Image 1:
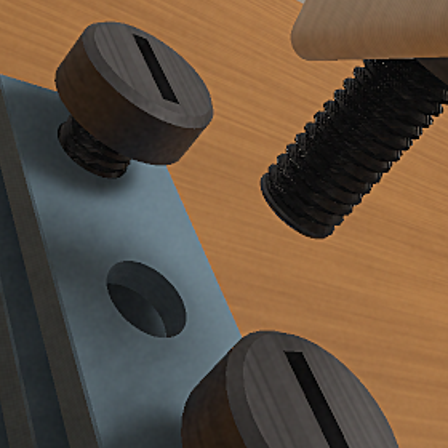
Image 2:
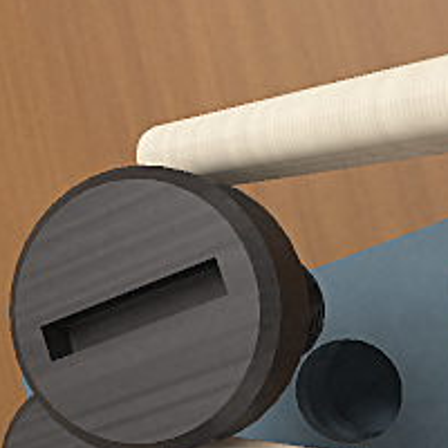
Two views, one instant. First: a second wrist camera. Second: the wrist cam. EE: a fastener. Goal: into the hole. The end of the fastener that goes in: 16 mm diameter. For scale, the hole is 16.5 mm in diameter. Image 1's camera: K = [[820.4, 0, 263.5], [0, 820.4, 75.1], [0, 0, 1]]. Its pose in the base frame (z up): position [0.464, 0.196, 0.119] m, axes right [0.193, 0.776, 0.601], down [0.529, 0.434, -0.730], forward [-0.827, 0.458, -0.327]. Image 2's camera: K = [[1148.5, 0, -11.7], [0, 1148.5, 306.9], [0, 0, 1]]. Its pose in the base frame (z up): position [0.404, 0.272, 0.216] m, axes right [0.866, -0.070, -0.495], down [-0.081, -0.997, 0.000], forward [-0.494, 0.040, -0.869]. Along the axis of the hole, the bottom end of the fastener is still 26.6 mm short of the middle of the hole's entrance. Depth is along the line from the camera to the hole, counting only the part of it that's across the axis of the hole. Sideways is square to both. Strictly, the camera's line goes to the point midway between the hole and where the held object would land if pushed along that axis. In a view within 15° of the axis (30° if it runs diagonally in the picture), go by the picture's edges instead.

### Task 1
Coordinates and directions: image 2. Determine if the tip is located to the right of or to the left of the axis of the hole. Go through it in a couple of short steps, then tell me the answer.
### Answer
Tip at (269, 310), hole at (347, 391)
Gap along the axis ≈ 26.6 mm
Pushed straight in, it lands at (317, 309)
Its miss has a component of 30.5 px to the left
Scale that way ≈ 6.44 px/mm
Offset = 30.5 / 6.44 = 4.7 mm
Final answer: left

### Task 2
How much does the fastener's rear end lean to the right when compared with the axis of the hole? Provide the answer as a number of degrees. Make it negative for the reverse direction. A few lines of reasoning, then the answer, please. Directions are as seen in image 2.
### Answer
Tip at (269, 310)
30 mm back along its center line: (193, 310)
If it were straight, that would be at (196, 310)
The difference has a component of 3.7 px to the left
At about 8.24 px/mm, that's 3.7 / 8.24 = 0.4 mm
Its rear end leans asin(0.4 / 30) = 1° that way, so its tip points to the right
Final answer: -1

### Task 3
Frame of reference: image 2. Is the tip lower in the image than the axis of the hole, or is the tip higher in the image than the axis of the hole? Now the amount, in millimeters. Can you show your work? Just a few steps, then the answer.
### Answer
Tip at (269, 310), hole at (347, 391)
Gap along the axis ≈ 26.6 mm
Pushed straight in, it lands at (317, 309)
Its miss has a component of 80.6 px toward the top of the picture
Scale that way ≈ 6.33 px/mm
Offset = 80.6 / 6.33 = 12.7 mm
Final answer: higher, 12.7 mm
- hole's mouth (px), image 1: (147, 298)
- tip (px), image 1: (293, 207)
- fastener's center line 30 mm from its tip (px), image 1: (406, 80)
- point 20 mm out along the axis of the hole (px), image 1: (214, 220)
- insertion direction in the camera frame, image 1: [-0.60, 0.73, 0.33]
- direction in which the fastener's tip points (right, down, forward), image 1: [-0.60, 0.74, 0.31]
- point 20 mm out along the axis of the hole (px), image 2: (316, 400)
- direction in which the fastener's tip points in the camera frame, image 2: [0.51, 0.00, 0.86]
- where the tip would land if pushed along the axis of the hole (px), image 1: (205, 304)
